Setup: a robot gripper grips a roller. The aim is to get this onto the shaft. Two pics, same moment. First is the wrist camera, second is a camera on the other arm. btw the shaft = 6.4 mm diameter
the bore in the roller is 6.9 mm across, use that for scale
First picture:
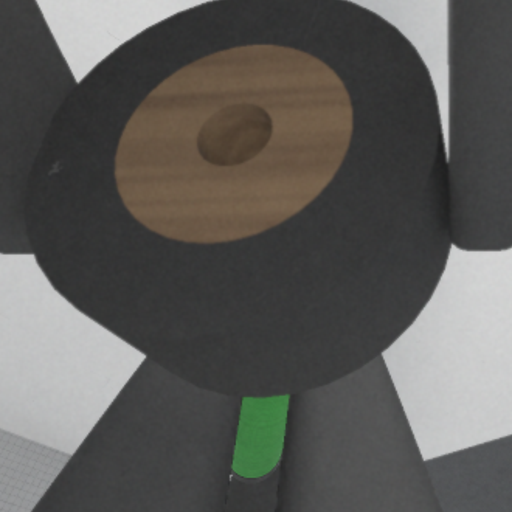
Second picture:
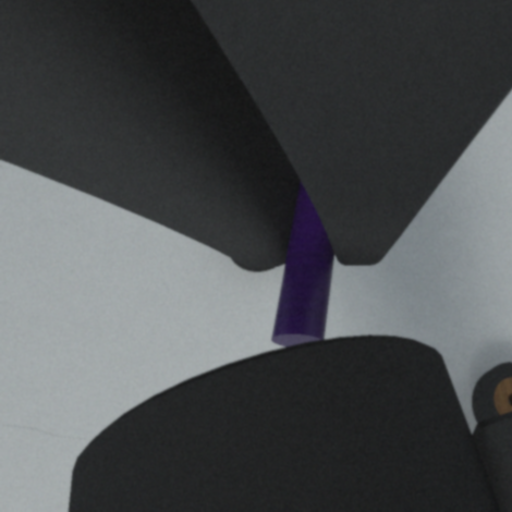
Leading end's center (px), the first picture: (290, 225)
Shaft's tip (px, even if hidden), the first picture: (289, 249)
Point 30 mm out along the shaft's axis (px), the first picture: (318, 84)
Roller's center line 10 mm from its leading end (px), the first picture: (262, 179)
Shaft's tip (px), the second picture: (297, 341)
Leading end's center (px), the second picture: (284, 417)
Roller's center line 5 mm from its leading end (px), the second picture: (292, 466)
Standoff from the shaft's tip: 8.8 mm
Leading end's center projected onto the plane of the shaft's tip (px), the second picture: (297, 336)
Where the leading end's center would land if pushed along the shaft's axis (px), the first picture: (283, 263)
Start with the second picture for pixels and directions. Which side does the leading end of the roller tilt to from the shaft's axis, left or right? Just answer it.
Left
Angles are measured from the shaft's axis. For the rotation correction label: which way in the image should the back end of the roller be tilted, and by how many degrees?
Left, 18°
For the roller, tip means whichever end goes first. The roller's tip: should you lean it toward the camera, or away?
toward
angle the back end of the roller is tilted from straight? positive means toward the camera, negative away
+11°
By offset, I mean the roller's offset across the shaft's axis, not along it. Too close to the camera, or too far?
Too close.
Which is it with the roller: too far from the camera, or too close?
Too close to the camera, 2.1 mm.
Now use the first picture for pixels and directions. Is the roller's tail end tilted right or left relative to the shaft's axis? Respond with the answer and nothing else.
Left
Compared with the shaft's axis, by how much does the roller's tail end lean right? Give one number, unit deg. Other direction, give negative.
-20
